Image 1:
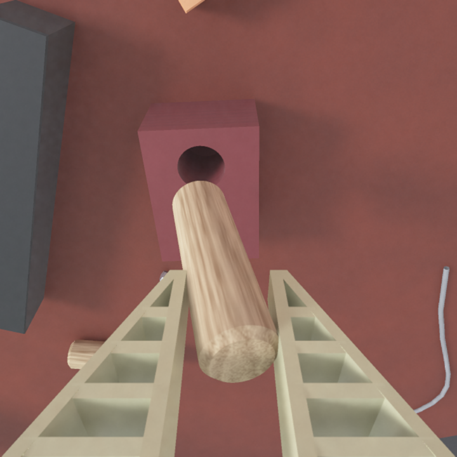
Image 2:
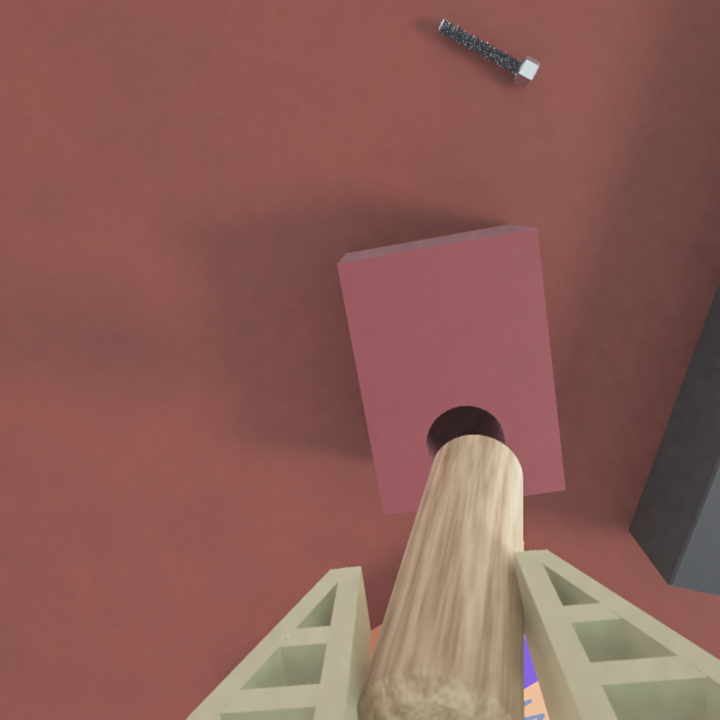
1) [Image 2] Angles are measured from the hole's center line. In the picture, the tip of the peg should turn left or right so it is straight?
left
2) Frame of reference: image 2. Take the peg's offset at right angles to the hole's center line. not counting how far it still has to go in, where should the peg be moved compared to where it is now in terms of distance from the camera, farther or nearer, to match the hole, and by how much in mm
farther, 2.1 mm
